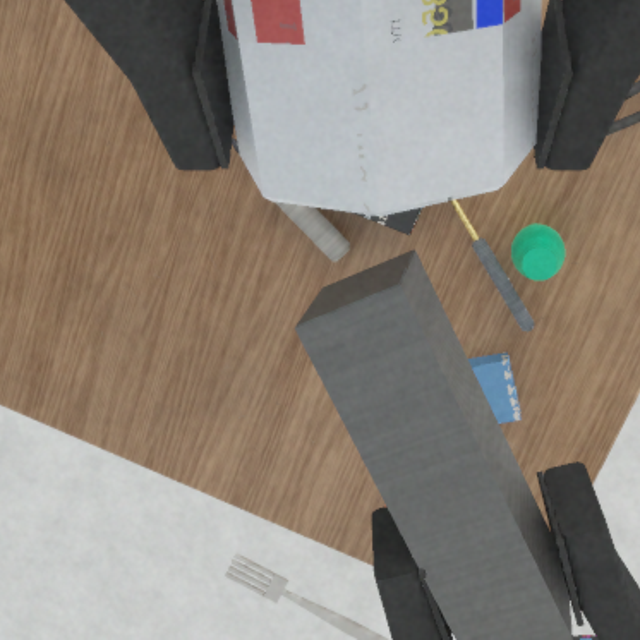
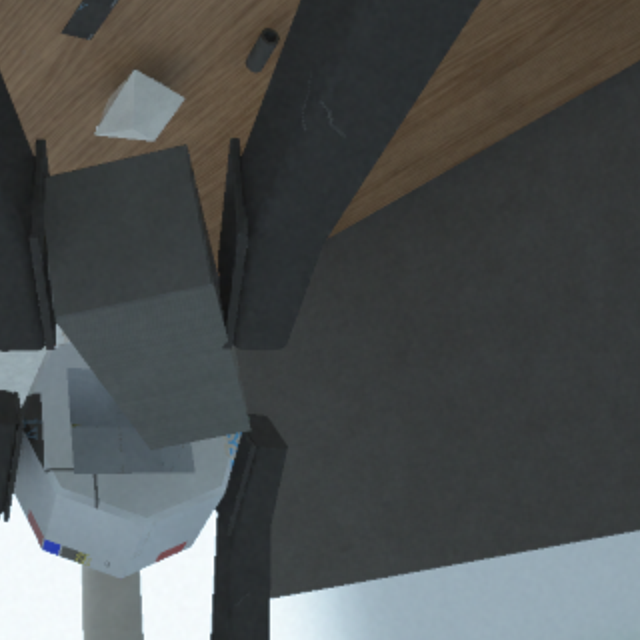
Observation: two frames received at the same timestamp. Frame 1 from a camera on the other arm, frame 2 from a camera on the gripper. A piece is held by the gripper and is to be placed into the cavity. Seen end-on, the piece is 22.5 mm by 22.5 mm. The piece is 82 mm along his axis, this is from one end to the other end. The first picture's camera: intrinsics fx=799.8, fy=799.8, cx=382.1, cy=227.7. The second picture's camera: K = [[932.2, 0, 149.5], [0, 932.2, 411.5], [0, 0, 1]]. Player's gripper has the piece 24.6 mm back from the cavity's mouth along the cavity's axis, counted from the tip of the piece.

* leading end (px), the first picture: [357, 285]
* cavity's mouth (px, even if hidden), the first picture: [395, 155]
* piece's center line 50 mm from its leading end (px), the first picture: [460, 494]
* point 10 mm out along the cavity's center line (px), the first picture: [398, 202]
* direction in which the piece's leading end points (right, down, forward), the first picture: [-0.43, -0.89, -0.17]
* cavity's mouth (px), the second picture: [129, 419]
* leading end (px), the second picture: [192, 392]
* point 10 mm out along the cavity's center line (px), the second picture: [137, 398]
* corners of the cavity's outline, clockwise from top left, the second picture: [66, 368], [180, 370], [195, 473], [74, 473]
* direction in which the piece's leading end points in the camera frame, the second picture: [0.16, 0.26, 0.95]
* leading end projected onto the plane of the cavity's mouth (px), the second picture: [168, 445]
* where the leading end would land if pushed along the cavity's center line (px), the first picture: [345, 172]

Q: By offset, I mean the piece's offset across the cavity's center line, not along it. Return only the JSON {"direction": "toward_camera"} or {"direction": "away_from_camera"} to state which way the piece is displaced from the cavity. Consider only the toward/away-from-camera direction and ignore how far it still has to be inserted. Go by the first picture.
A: {"direction": "toward_camera"}

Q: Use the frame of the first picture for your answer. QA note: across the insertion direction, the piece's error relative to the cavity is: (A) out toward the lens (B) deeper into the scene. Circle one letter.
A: A

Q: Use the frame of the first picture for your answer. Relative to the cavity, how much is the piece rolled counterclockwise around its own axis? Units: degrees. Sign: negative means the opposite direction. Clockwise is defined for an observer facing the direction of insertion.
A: 3

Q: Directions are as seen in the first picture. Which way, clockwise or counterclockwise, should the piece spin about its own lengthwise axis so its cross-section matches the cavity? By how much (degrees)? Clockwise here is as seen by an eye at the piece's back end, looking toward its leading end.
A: clockwise, 3°

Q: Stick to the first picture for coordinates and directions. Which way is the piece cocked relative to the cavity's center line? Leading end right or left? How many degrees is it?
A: left, 20°

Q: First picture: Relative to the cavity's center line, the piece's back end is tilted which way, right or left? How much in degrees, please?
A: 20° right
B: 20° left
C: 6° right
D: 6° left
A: A

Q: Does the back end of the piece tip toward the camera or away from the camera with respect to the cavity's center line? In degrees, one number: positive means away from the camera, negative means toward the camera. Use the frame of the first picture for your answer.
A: -16

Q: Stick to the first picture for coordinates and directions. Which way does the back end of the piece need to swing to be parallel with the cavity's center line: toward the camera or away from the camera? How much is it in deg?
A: away, 16°

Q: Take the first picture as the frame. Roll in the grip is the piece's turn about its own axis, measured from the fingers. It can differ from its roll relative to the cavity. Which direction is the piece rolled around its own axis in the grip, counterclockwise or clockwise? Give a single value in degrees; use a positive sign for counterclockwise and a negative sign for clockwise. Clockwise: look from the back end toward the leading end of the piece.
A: 8

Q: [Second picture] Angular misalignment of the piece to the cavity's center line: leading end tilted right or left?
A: right

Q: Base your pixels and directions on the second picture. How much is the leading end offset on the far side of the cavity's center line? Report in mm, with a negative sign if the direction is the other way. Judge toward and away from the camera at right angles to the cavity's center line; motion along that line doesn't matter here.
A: -2.7

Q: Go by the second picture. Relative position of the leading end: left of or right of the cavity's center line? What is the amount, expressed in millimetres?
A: right, 11.3 mm

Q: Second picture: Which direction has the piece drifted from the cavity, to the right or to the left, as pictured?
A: It has drifted to the right.
